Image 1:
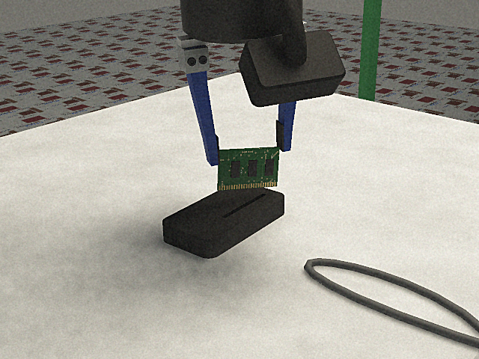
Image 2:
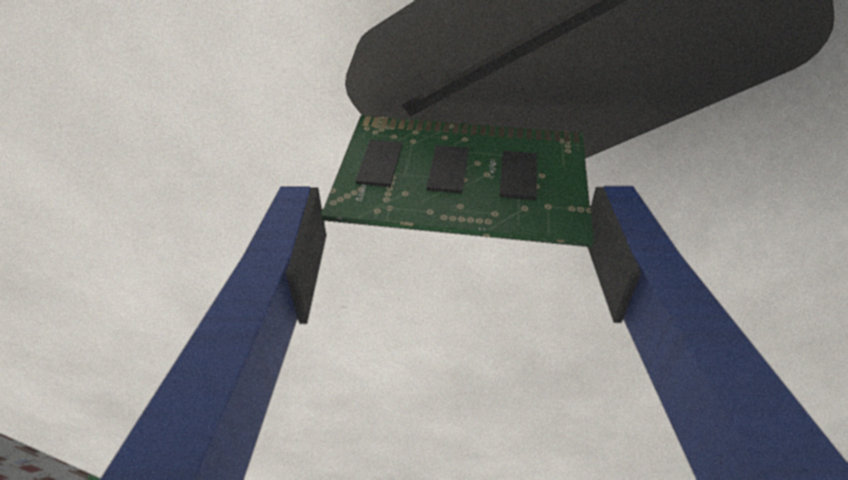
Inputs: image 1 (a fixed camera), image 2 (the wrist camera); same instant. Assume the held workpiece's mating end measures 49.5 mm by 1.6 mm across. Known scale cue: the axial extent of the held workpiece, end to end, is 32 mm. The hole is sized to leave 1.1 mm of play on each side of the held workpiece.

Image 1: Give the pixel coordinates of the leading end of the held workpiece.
(247, 188)

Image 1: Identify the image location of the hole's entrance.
(244, 205)

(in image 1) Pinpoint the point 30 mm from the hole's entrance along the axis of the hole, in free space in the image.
(244, 169)

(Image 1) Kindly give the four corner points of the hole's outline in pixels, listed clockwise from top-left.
(221, 216), (262, 193), (266, 194), (225, 218)

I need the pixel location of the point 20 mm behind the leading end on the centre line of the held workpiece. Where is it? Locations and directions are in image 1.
(248, 163)

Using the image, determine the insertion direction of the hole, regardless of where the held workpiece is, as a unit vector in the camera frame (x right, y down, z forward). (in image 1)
[0.01, 0.92, 0.40]

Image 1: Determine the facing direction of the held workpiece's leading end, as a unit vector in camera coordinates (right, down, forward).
[-0.05, 0.95, 0.31]

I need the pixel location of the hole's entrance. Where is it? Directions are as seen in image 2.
(504, 57)

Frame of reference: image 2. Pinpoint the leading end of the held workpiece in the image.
(469, 126)

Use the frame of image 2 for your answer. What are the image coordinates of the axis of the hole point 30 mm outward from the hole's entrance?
(513, 133)

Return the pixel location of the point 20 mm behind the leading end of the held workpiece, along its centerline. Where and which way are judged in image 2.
(460, 185)

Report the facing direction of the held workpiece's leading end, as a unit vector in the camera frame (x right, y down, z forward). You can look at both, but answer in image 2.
[0.14, -0.73, 0.67]

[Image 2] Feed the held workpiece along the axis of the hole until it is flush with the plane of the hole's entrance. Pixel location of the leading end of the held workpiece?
(469, 108)

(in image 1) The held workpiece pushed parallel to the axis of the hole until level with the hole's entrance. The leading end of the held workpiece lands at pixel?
(247, 197)

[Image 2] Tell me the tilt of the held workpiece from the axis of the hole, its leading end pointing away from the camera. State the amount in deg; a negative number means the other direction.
-3

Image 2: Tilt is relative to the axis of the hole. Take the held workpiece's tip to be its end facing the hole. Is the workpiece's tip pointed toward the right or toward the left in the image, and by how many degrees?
Toward the right, 5°

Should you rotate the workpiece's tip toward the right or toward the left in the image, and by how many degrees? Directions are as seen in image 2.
Toward the left, 5°

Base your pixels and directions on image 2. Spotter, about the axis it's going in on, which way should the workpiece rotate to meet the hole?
Counterclockwise

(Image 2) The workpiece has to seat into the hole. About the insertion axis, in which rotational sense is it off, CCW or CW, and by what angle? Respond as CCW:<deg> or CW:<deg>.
CW:32

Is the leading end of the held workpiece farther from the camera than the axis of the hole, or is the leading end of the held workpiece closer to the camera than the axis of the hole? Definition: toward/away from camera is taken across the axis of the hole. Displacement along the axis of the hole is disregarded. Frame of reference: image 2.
farther

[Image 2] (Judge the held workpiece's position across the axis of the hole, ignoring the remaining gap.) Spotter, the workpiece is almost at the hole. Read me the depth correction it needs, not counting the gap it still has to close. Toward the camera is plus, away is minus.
+11.6 mm
